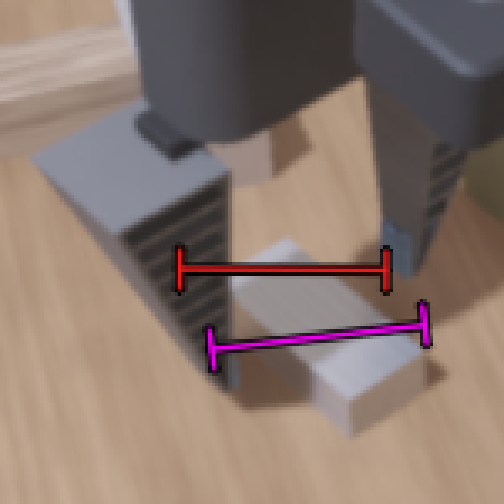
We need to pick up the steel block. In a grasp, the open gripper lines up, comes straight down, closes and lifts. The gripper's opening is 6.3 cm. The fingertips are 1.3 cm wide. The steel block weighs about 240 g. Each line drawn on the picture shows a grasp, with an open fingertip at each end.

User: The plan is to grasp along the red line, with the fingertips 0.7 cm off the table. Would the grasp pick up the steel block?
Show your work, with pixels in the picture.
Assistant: Open fingertips: (179, 268) and (386, 270)
Way in: clear.
The fingers overlap it by 1.1 cm from their tips.
They meet a corner or a slope.
That's too steep for friction to hold.
Answer: No.
